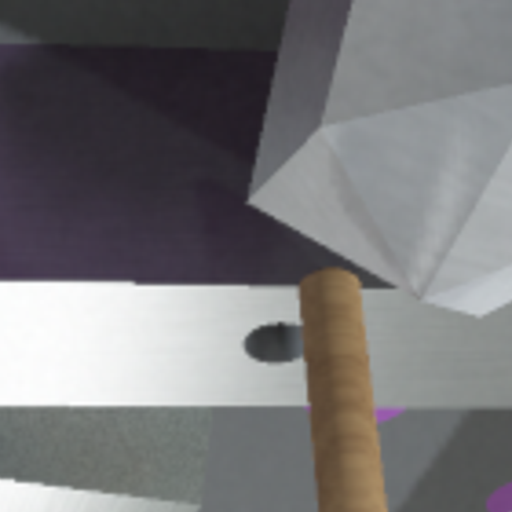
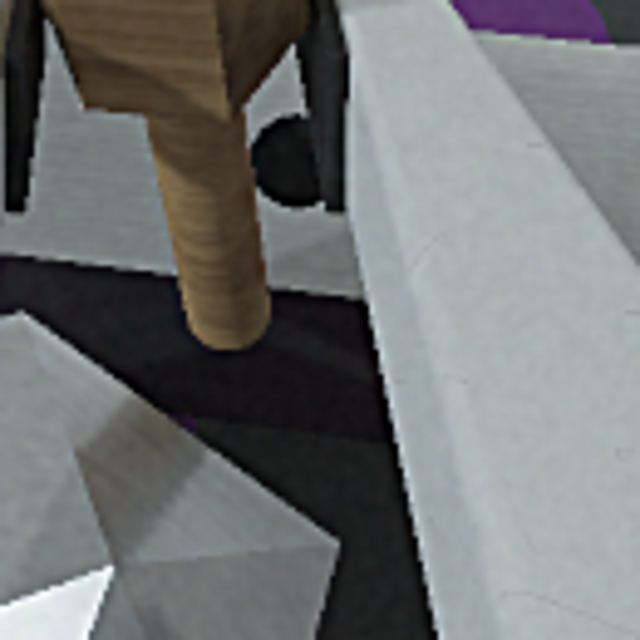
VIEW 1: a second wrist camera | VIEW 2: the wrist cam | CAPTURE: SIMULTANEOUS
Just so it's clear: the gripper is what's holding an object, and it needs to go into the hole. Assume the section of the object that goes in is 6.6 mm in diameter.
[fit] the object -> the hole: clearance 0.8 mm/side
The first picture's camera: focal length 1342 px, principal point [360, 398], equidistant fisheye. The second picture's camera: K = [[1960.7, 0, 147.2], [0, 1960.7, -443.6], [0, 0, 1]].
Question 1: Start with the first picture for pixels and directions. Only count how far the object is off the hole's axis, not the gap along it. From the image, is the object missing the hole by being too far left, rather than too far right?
No
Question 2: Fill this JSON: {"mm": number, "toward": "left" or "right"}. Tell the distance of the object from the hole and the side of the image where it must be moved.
{"mm": 6.2, "toward": "left"}
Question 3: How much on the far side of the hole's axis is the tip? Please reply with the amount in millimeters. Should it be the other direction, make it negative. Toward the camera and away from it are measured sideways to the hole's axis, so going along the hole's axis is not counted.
-12.6
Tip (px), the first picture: [328, 281]
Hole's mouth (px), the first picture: [278, 343]
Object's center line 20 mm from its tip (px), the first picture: [345, 444]
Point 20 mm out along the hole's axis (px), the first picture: [289, 495]
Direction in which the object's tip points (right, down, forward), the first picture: [-0.10, -0.86, 0.51]
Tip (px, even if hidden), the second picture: [229, 311]
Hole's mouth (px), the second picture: [297, 160]
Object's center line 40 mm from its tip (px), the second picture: [187, 71]
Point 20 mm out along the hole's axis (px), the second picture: [287, 53]
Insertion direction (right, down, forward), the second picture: [0.10, 0.64, 0.76]
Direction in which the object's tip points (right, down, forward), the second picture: [0.10, 0.67, 0.74]
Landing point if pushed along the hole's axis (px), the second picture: [230, 317]
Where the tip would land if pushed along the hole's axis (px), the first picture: [327, 271]
